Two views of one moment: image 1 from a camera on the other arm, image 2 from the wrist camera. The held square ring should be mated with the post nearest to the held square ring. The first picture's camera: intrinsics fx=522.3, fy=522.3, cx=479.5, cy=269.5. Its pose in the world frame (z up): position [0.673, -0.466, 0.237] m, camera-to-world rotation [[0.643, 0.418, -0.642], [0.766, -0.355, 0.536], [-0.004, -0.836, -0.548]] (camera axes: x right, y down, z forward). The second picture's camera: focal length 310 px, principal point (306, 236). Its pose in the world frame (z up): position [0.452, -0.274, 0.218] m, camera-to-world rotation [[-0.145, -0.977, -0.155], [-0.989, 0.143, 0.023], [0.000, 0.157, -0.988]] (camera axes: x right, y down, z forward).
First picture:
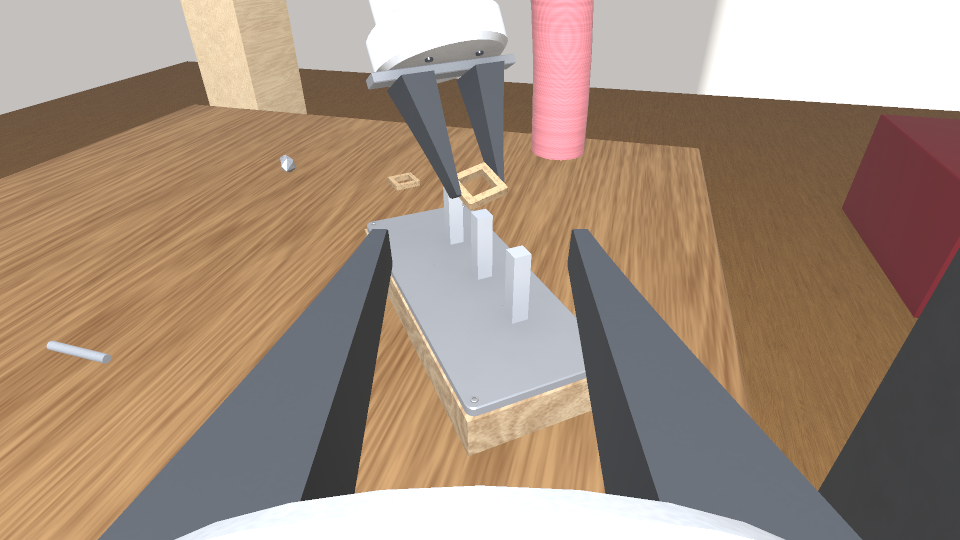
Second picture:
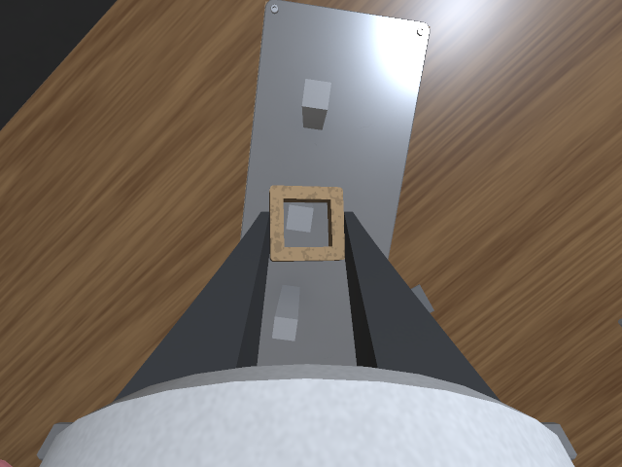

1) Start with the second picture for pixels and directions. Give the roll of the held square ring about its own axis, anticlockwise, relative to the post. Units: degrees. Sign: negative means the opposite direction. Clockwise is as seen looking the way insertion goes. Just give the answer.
8
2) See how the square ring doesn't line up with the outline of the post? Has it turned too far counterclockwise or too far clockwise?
counterclockwise
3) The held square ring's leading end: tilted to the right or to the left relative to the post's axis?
Left
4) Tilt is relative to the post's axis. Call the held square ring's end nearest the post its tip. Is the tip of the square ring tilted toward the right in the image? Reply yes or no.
no
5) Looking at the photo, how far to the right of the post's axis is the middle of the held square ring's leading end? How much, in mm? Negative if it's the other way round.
3
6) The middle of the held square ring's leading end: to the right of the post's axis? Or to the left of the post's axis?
Right
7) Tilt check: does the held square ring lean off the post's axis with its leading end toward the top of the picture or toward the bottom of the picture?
Down
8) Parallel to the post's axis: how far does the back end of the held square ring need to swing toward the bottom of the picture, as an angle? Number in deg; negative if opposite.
17
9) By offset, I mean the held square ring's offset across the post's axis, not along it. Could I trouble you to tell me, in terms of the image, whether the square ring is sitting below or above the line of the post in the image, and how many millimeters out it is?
Below, 1 mm
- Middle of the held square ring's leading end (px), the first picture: (477, 189)
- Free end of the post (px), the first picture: (481, 213)
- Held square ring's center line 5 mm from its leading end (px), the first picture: (477, 183)
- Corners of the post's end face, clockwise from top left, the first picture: (470, 211), (485, 208), (492, 215), (477, 218)
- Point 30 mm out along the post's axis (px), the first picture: (481, 170)
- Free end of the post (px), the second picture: (299, 218)
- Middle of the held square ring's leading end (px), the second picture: (305, 225)
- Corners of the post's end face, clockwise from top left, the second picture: (289, 204), (313, 208), (310, 232), (286, 229)
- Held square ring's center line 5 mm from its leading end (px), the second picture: (307, 223)
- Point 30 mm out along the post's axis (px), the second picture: (297, 227)
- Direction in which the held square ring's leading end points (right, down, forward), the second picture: [-0.18, 0.14, 0.97]
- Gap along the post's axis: 18 mm
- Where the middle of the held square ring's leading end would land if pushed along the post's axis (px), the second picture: (305, 220)
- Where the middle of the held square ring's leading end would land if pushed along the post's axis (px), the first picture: (477, 214)
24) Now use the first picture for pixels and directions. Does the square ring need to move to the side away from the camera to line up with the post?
Yes
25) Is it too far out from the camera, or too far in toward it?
Too far in toward the camera, 1 mm.
